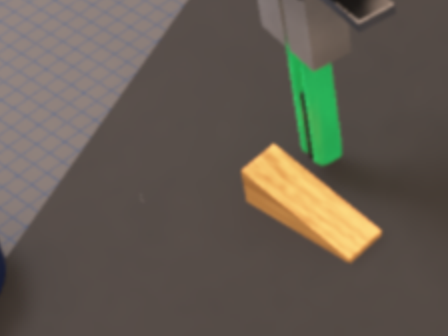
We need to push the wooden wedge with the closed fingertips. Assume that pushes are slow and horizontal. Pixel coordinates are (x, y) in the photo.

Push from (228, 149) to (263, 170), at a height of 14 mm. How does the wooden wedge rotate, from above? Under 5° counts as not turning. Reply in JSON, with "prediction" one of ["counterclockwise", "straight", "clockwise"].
{"prediction": "straight"}
